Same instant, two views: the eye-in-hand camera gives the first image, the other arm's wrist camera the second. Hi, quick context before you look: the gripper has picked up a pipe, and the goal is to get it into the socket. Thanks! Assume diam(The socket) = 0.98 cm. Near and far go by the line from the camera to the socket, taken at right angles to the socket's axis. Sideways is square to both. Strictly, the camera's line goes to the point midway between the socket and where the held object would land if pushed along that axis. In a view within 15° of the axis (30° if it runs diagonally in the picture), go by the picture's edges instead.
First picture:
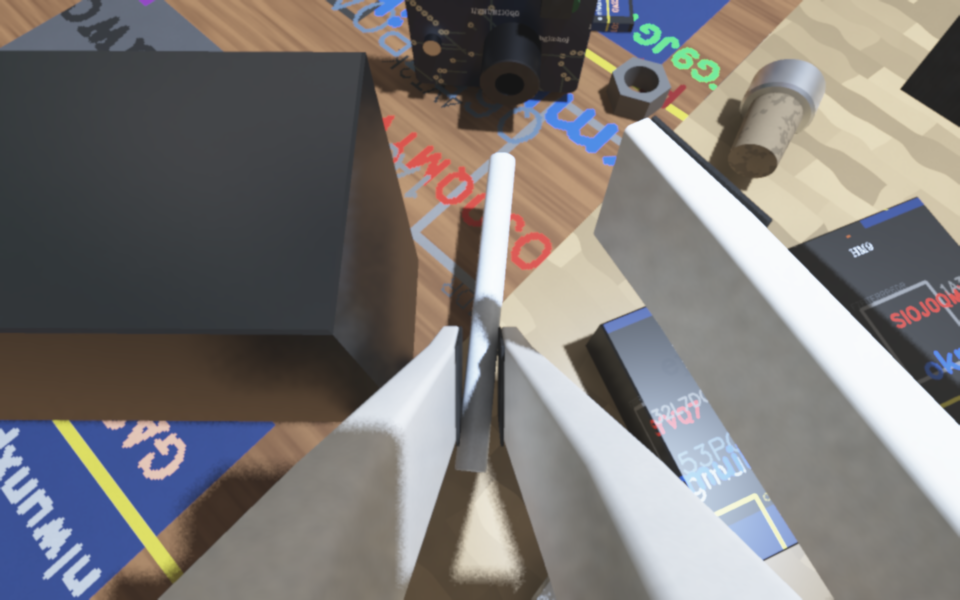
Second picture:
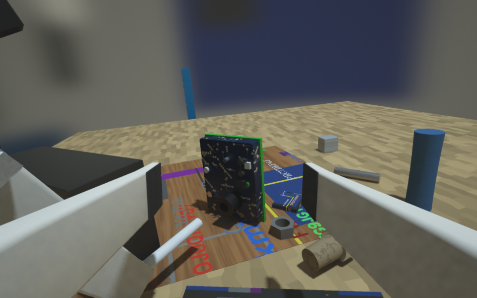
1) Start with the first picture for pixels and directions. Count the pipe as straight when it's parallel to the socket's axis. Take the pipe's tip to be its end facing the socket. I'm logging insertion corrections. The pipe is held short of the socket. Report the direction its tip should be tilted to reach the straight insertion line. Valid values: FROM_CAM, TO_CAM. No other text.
FROM_CAM
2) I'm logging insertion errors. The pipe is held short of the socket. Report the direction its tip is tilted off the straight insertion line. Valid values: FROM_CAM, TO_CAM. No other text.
TO_CAM
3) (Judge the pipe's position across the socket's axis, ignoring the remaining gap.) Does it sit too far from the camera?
No.
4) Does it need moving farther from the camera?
Yes.
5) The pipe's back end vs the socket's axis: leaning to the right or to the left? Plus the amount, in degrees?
0.9° left
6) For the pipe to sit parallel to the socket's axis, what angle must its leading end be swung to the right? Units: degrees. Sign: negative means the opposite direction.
-0.9
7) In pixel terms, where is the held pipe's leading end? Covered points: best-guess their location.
(502, 160)
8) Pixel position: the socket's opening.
(509, 84)
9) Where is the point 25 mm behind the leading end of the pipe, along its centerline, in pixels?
(494, 235)
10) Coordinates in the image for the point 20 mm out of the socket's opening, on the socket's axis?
(505, 133)
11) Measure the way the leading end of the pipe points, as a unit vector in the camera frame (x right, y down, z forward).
[0.10, -0.94, 0.32]
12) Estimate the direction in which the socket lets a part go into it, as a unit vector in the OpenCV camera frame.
[0.08, -0.93, 0.37]
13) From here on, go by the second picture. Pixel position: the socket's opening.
(223, 207)
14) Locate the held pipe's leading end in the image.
(198, 222)
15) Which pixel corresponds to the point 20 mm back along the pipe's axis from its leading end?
(181, 237)
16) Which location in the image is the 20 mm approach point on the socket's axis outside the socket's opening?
(210, 218)
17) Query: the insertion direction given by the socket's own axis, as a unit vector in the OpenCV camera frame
[0.56, -0.29, 0.78]
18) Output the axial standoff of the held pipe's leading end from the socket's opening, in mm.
33.5
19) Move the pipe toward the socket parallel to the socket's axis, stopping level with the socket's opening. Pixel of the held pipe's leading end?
(223, 203)
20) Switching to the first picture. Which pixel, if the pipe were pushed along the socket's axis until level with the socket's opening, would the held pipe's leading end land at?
(509, 75)
